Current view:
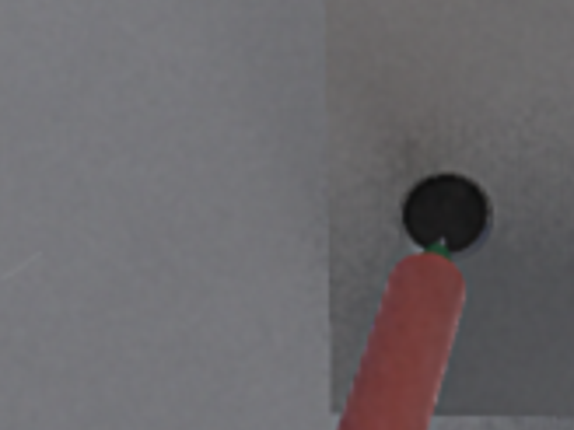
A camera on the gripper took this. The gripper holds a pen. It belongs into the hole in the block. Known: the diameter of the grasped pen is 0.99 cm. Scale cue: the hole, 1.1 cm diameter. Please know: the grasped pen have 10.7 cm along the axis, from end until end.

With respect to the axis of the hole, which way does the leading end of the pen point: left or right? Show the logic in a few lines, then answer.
Leading end at [441, 242]
30 mm back along its center line: [404, 360]
If it were straight, that would be at [438, 361]
The difference has a component of 34.2 px left
At about 8.46 px/mm, that's 34.2 / 8.46 = 4.0 mm
Its tail end leans asin(4.0 / 30) = 8° that way, so its leading end points right
=> right
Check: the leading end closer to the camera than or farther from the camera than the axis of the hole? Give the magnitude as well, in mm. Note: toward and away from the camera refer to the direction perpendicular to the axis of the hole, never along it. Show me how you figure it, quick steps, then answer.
Leading end at [441, 242], hole at [445, 218]
Gap along the axis ≈ 2.4 mm
Pushed straight in, it lands at [441, 234]
Its miss has a component of 15.9 px farther from the camera
Scale that way ≈ 7.19 px/mm
Offset = 15.9 / 7.19 = 2.2 mm
=> farther, 2.2 mm
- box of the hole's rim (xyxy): [402, 178, 487, 257]
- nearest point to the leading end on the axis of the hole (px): [444, 226]
